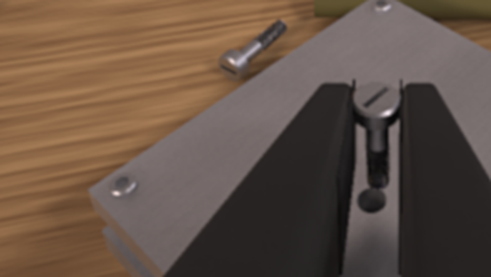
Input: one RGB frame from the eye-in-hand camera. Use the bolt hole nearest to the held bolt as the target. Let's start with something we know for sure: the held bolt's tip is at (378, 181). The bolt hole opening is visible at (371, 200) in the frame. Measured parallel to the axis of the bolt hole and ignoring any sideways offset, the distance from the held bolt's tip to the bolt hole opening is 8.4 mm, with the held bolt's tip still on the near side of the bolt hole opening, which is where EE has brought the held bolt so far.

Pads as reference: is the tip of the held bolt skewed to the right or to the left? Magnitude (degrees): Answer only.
0°

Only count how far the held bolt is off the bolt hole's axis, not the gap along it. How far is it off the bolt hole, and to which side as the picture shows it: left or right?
2 mm to the right

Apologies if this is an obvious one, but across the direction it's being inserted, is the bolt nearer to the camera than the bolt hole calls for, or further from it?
nearer

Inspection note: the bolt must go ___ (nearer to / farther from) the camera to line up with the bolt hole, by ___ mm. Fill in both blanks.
Farther from, 2 mm

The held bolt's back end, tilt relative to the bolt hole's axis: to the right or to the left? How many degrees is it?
0°

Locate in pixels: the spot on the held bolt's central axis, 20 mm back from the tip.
(376, 112)

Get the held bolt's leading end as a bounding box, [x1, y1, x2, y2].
[367, 171, 389, 190]

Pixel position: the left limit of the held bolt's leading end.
(366, 181)

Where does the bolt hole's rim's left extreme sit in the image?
(356, 201)

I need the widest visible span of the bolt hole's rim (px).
30 px

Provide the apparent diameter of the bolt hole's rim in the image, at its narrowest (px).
26 px

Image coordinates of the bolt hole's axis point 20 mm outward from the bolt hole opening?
(369, 136)

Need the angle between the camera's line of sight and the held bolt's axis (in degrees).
39°

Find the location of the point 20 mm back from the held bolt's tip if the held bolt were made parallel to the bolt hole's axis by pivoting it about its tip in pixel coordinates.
(376, 112)

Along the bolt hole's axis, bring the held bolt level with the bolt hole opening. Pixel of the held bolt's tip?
(379, 207)

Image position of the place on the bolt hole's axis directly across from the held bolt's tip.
(370, 174)
